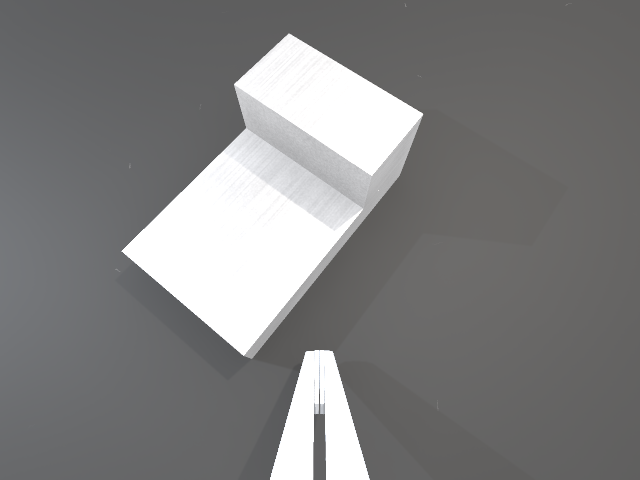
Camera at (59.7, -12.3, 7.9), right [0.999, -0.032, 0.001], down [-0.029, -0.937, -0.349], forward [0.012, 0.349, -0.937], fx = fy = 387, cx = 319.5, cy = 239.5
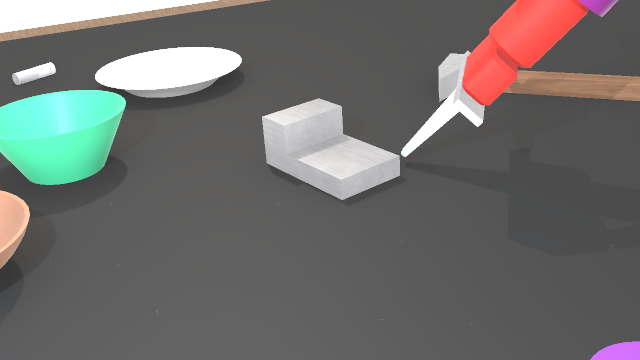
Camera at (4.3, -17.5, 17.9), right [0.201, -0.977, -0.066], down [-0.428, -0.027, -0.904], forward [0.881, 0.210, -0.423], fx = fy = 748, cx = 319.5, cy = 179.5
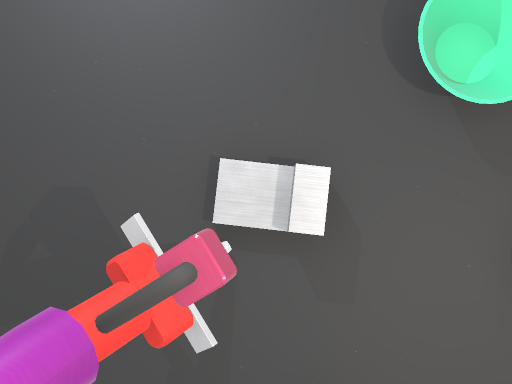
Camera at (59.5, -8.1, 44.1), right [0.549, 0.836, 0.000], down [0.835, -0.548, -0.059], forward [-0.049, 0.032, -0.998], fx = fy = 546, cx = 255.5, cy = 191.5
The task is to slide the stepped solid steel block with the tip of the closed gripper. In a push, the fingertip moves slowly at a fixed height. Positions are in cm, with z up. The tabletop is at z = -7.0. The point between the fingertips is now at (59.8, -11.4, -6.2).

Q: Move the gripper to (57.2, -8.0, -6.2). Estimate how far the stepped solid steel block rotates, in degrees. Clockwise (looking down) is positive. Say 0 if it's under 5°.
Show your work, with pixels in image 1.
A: The push goes from (319, 355) to (250, 264).
In image 1, it goes mostly up.
The center of mass is at (289, 183). Projected to the push's height, it's at (291, 191).
The push's line passes left of the center of mass.
Pushing up, left of the center of mass, turns it clockwise.
Answer: 21

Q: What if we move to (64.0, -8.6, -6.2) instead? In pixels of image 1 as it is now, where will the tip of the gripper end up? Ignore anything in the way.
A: (429, 275)
